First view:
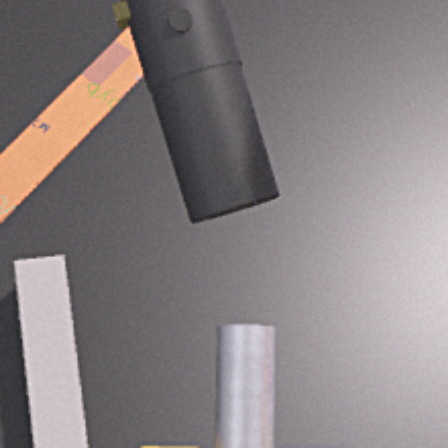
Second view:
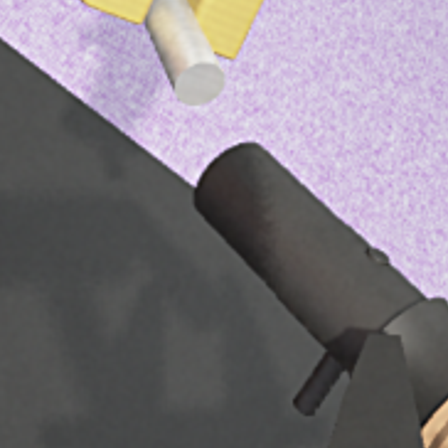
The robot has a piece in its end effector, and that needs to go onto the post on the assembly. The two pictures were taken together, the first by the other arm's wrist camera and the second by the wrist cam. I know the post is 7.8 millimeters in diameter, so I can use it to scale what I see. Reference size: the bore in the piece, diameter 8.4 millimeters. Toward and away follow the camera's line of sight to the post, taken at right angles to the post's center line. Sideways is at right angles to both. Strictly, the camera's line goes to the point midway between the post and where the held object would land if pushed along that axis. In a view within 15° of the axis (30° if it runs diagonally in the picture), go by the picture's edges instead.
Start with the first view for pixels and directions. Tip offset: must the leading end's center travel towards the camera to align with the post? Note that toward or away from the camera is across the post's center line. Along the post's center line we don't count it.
yes
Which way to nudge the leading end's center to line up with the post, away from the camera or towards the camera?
towards
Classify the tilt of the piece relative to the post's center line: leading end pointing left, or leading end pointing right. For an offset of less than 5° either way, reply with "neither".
right
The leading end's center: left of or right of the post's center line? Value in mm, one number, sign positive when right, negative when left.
-2
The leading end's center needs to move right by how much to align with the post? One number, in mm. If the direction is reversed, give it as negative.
2
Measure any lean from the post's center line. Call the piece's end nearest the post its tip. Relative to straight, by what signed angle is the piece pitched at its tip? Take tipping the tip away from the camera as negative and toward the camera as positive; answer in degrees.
-8°
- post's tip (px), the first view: (246, 326)
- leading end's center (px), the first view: (235, 210)
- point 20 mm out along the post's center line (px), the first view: (250, 175)
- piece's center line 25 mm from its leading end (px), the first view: (180, 28)
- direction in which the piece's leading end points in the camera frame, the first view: [0.29, 0.95, 0.10]
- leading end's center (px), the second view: (229, 177)
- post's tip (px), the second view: (200, 84)
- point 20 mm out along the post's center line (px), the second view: (242, 174)
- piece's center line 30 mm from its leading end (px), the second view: (380, 328)
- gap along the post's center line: 16 mm
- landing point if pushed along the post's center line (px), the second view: (196, 107)
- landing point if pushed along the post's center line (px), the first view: (233, 328)
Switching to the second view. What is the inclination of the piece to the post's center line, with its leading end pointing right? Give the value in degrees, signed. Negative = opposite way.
-17
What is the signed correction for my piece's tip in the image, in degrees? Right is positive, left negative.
17°
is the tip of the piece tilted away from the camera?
no
